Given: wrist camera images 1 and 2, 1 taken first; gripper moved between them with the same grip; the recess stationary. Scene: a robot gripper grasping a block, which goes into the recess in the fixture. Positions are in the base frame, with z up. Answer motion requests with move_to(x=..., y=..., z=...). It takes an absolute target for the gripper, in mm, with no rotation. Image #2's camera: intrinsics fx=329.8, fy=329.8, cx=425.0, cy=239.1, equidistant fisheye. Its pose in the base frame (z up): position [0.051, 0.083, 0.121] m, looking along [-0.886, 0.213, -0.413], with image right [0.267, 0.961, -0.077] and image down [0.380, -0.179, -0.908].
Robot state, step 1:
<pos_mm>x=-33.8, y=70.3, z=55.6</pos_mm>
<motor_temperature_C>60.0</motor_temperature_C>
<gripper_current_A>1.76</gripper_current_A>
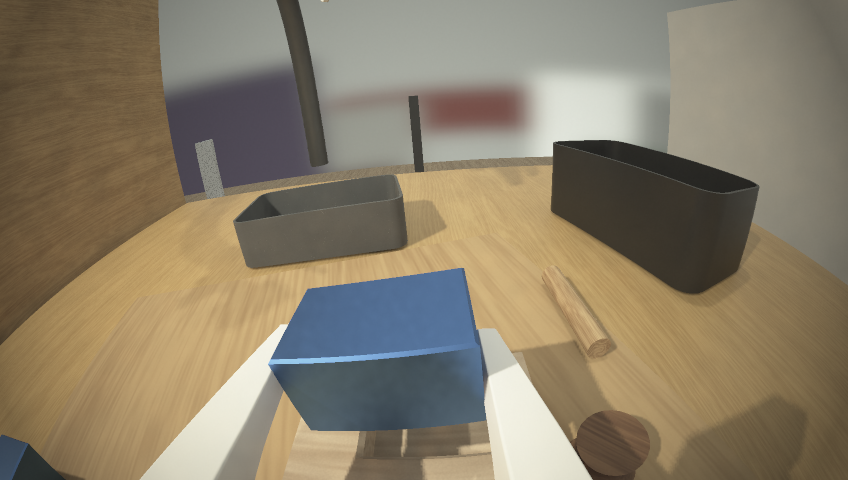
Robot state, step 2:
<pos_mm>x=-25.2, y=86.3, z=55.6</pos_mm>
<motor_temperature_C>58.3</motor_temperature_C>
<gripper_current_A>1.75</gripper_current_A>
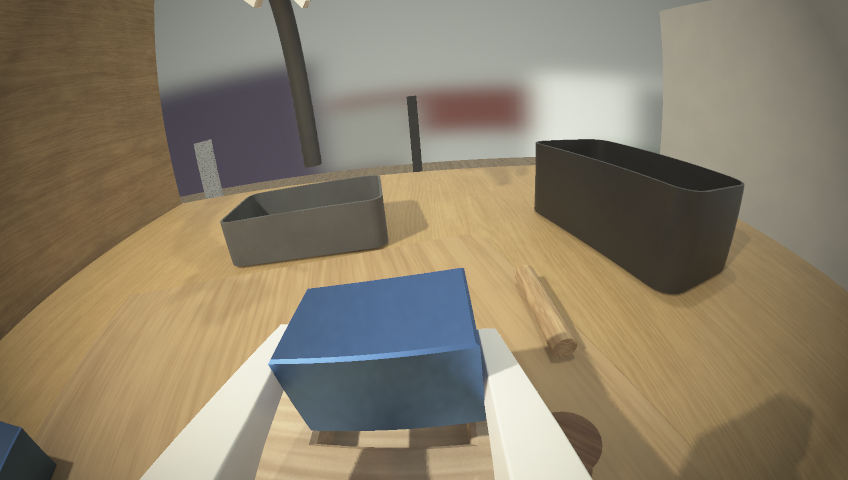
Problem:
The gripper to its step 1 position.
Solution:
move_to(x=-33.8, y=70.3, z=55.6)

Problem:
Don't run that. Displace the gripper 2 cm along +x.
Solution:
move_to(x=-5.2, y=86.3, z=55.6)

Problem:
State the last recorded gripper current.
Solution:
1.75 A
